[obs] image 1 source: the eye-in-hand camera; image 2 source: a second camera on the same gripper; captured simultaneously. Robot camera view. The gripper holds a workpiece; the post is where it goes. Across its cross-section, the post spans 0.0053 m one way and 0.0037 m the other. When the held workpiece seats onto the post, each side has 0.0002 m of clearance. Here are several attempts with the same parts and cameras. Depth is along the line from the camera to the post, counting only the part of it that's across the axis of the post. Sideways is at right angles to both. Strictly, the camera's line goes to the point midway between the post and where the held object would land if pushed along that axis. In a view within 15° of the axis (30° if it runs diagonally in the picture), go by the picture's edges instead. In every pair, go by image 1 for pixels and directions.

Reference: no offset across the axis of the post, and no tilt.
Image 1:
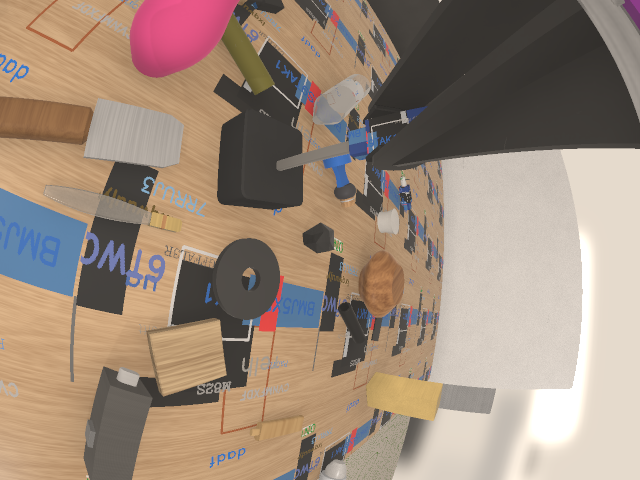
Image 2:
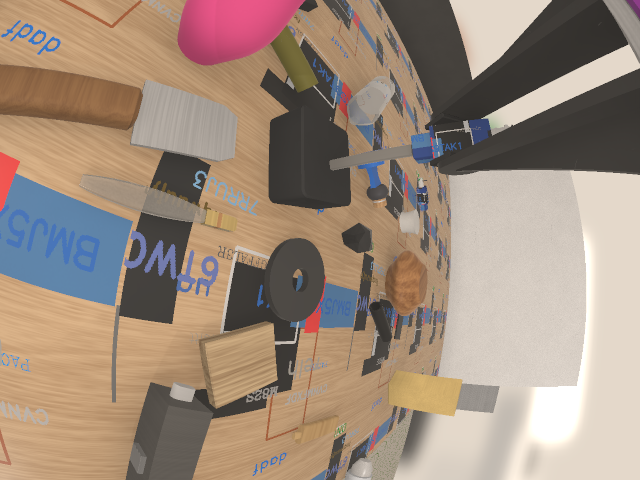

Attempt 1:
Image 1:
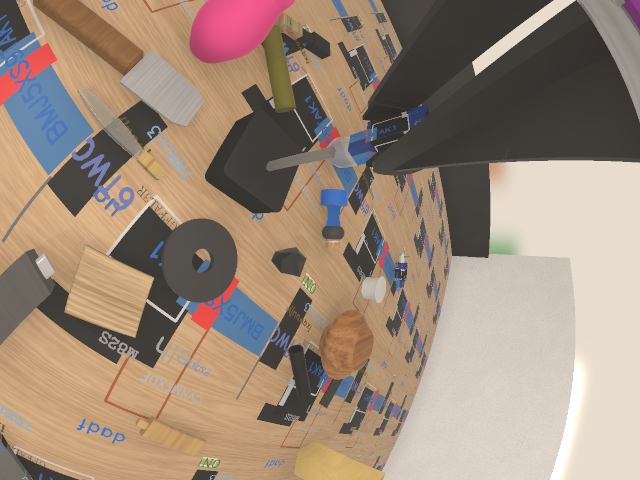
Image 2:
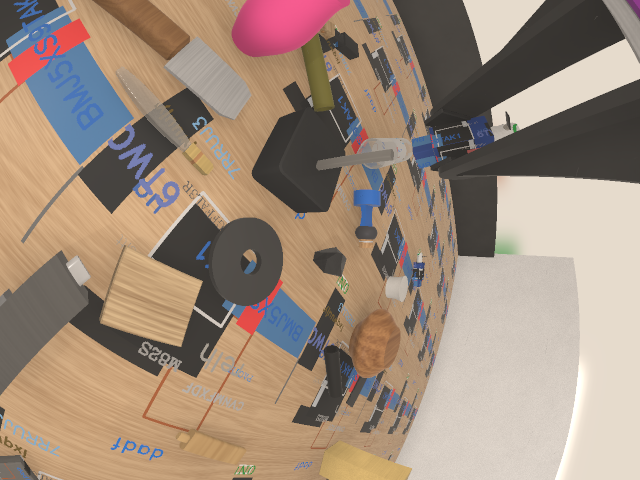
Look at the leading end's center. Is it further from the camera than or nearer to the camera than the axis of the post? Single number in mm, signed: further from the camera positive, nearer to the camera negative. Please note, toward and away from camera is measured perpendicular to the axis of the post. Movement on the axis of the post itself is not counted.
-1.0
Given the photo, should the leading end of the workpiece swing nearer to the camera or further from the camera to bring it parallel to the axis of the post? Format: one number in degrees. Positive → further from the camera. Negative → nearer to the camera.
7
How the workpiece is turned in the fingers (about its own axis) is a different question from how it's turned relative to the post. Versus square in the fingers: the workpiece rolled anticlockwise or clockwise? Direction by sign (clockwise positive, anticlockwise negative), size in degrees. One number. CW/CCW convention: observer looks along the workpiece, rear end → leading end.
31

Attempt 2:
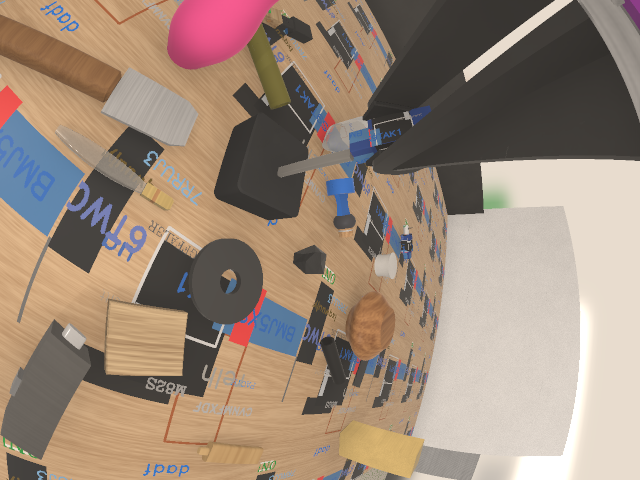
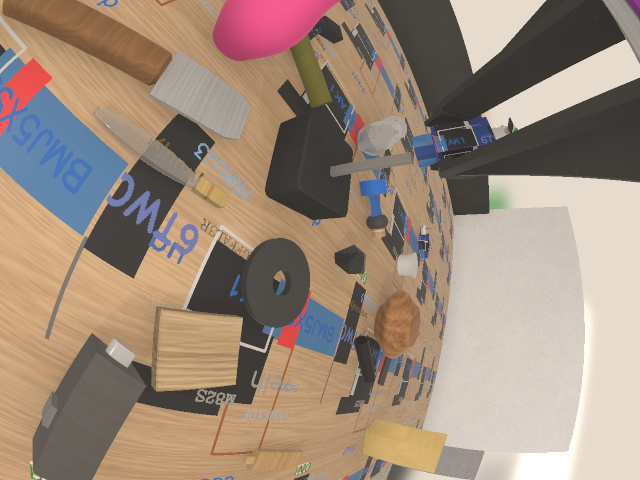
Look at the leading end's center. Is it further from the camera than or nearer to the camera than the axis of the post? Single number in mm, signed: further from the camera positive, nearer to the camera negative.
-3.3
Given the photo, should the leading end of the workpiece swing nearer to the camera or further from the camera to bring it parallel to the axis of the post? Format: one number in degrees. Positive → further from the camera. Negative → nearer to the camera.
11
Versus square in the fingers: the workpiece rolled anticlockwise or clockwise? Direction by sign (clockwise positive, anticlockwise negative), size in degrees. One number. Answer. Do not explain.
18

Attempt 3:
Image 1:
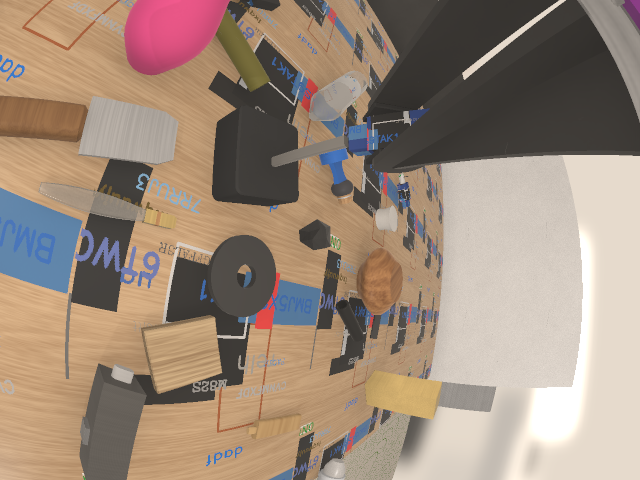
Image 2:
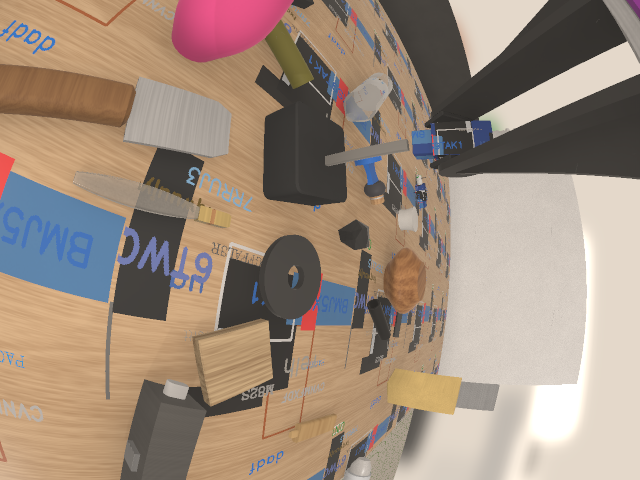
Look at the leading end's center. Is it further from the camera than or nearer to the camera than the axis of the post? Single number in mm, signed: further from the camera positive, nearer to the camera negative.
1.8
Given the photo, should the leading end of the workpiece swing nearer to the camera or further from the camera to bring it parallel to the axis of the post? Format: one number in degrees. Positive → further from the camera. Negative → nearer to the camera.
1
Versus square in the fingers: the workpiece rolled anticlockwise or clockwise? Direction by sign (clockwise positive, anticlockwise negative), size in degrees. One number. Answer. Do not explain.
0

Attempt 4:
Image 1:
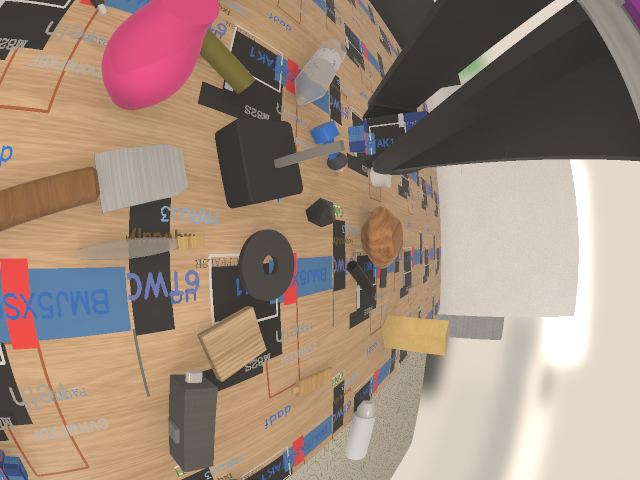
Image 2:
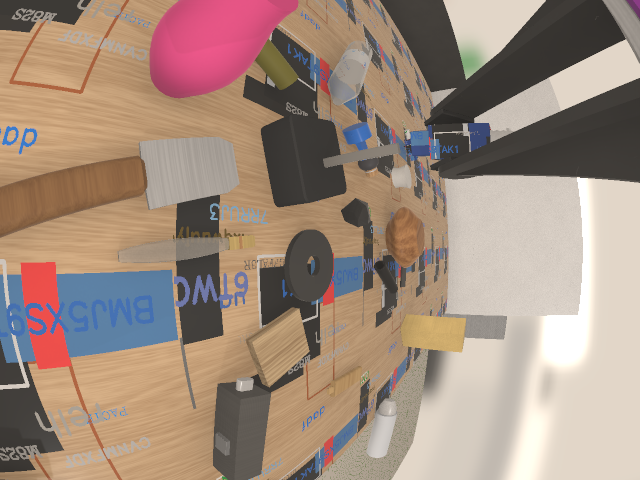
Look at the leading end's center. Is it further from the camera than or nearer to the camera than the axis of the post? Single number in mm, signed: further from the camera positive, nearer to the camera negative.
-5.6
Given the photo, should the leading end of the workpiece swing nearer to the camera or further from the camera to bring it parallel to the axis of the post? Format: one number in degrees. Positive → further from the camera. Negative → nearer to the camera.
-8
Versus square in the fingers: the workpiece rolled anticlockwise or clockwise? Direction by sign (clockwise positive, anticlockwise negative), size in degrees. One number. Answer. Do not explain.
-14
